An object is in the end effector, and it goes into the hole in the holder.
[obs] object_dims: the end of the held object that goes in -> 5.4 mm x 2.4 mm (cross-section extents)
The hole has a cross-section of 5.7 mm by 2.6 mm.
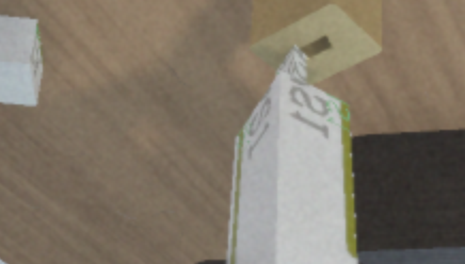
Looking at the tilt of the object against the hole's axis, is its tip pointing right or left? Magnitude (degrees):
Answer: Left, 1°
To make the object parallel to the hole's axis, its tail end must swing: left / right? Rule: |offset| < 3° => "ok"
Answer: ok
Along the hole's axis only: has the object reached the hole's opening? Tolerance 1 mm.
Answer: Yes
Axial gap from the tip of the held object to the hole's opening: 1.0 mm
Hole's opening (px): (315, 49)
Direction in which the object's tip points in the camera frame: [0.01, -0.73, 0.69]
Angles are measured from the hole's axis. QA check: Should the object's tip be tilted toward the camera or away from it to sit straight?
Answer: The tip should be tilted 18° toward the camera.
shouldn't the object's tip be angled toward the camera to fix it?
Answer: yes
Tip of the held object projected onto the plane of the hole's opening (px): (292, 56)
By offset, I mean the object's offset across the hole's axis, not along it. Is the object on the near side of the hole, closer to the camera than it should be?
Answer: No
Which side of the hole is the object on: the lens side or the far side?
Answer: the far side
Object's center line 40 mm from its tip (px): (290, 244)
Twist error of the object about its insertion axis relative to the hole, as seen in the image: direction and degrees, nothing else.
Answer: counterclockwise 22°
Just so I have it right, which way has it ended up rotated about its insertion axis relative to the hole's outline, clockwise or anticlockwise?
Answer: Anticlockwise
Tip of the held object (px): (292, 61)
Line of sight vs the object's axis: 32°
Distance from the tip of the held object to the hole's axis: 3.8 mm
